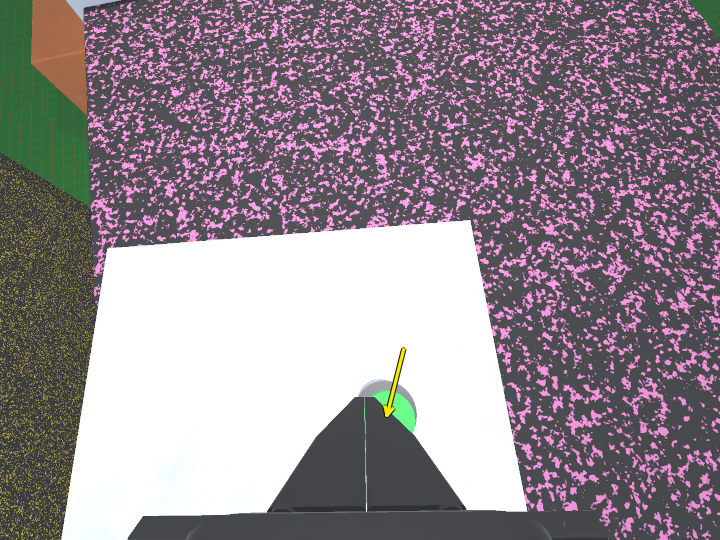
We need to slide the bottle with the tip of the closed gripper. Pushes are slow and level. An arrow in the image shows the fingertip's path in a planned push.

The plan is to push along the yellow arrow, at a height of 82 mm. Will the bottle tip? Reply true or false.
true

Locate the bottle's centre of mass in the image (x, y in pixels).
(383, 409)
